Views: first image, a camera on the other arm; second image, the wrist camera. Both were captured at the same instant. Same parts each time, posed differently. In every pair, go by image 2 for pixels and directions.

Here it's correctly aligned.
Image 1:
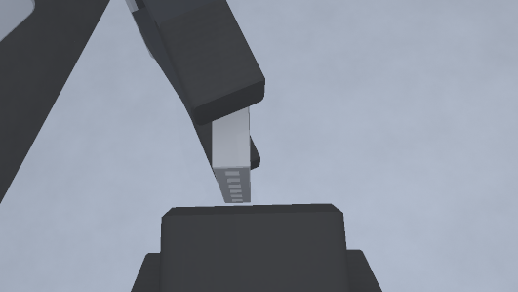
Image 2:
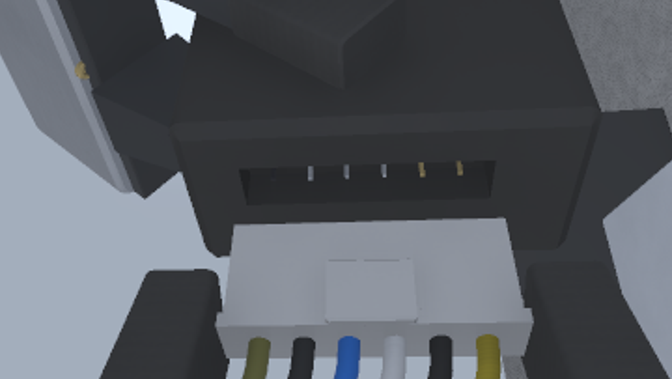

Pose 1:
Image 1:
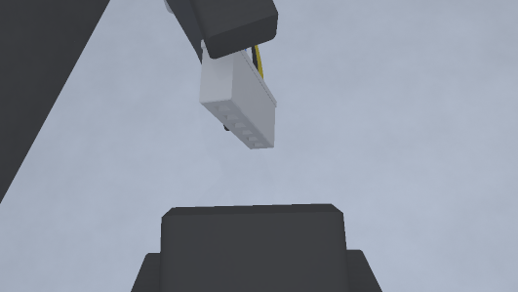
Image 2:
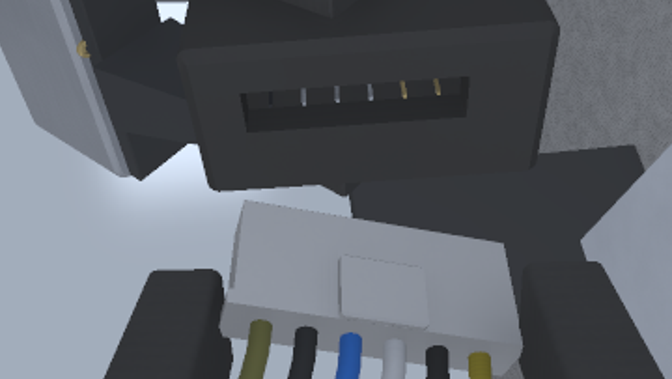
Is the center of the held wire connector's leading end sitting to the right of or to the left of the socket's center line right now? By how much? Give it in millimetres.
0.0 mm

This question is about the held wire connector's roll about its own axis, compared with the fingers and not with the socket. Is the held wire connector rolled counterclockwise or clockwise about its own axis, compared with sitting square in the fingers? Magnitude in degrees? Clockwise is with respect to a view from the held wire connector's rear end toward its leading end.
clockwise, 18 degrees

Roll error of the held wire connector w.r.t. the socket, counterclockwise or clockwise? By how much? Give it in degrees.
clockwise, 18 degrees

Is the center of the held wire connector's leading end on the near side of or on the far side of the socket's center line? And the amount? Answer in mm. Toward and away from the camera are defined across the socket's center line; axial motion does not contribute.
far side, 2.4 mm
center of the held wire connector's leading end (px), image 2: (368, 237)
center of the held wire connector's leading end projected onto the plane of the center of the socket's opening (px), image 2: (356, 115)
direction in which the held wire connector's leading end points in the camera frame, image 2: [0.03, -0.71, 0.70]

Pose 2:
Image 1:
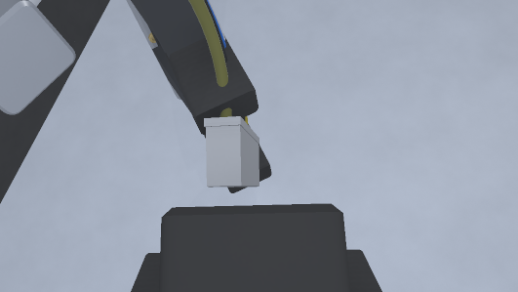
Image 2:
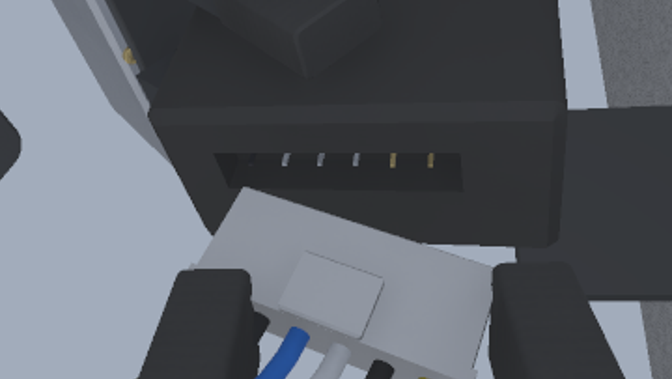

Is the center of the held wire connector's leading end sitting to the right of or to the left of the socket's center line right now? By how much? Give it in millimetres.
right, 6.3 mm

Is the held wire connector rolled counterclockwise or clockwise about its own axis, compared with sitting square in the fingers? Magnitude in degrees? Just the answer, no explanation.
0 degrees

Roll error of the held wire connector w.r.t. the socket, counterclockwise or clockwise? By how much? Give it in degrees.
clockwise, 8 degrees

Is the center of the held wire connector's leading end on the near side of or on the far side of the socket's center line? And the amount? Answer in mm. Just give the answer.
near side, 1.2 mm
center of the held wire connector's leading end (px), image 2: (365, 240)
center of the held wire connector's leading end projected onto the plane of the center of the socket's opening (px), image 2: (375, 174)
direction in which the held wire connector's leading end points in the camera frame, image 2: [0.41, -0.71, 0.57]

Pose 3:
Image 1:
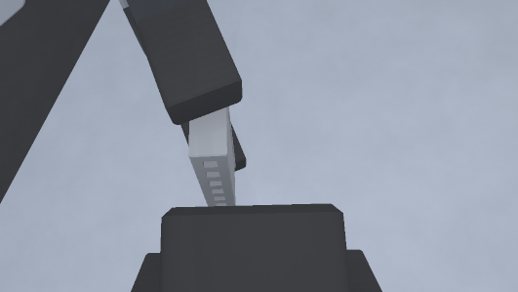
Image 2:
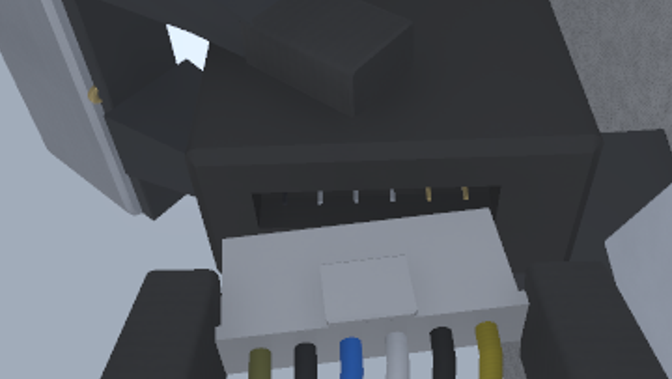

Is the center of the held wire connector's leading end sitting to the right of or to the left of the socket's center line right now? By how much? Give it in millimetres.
left, 3.1 mm

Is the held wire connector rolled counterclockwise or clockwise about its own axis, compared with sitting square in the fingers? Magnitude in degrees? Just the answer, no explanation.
0 degrees

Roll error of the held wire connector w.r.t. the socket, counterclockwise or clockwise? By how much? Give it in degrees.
0 degrees

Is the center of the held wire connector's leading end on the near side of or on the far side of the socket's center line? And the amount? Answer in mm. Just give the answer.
near side, 4.9 mm
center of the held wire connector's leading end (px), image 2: (356, 240)
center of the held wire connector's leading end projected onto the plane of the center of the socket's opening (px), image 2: (355, 189)
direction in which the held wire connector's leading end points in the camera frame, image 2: [-0.08, -0.67, 0.73]

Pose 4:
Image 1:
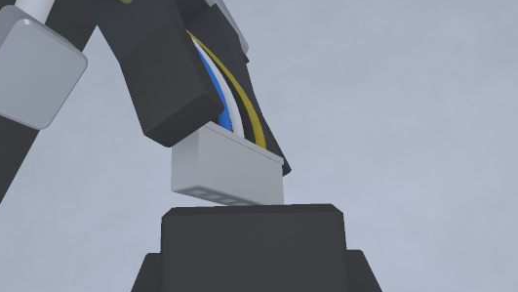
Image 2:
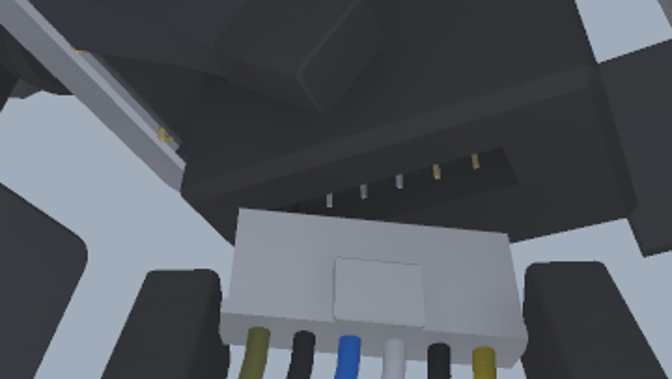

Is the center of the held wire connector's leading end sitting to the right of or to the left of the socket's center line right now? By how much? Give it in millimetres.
left, 2.0 mm

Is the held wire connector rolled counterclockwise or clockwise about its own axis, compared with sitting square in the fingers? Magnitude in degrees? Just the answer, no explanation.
clockwise, 11 degrees

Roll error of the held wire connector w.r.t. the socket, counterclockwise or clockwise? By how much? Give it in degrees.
clockwise, 33 degrees

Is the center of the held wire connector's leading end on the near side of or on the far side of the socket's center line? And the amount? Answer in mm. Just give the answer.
far side, 0.8 mm
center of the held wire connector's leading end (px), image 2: (369, 235)
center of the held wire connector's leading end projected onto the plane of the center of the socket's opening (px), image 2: (368, 203)
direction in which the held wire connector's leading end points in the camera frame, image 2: [0.04, -0.73, 0.68]

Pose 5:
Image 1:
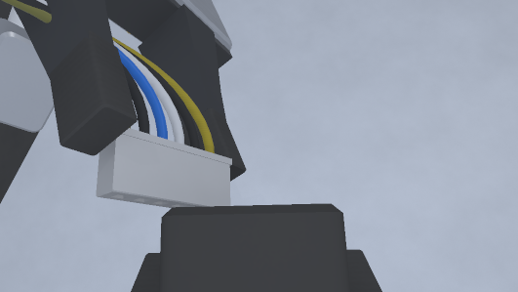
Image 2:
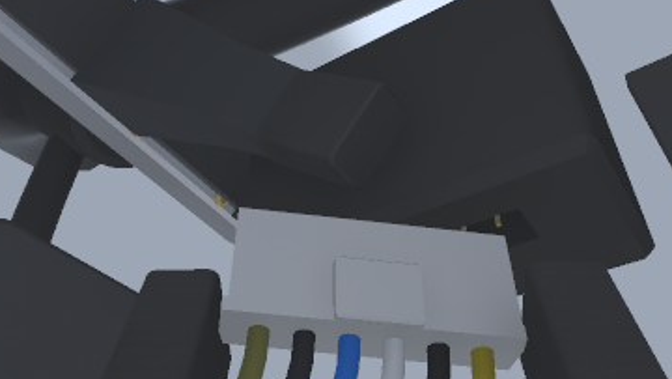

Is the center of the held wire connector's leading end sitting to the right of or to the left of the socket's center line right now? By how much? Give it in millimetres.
left, 7.5 mm

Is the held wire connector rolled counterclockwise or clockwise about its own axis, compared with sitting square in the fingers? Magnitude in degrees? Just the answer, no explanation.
clockwise, 13 degrees

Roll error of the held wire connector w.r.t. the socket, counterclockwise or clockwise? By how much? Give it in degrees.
clockwise, 42 degrees

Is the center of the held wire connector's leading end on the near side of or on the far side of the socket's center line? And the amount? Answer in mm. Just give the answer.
near side, 16.5 mm
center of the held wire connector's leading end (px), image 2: (367, 237)
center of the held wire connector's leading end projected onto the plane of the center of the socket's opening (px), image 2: (366, 202)
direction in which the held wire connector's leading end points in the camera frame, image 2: [0.03, -0.71, 0.70]
